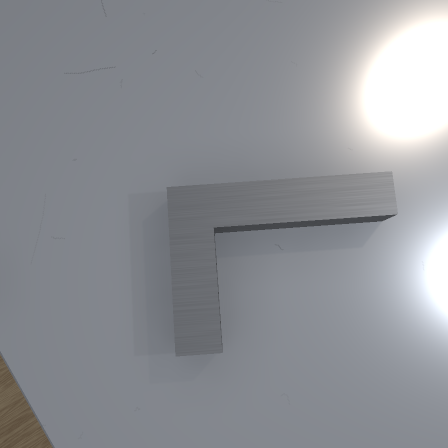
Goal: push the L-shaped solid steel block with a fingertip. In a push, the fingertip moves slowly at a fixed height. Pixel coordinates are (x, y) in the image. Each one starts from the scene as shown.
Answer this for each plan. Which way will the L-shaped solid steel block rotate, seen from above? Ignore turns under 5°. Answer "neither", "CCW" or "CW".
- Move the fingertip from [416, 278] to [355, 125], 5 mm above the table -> CCW
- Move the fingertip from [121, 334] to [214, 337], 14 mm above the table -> CCW
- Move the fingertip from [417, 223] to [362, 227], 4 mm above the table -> neither
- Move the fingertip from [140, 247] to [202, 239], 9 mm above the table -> neither
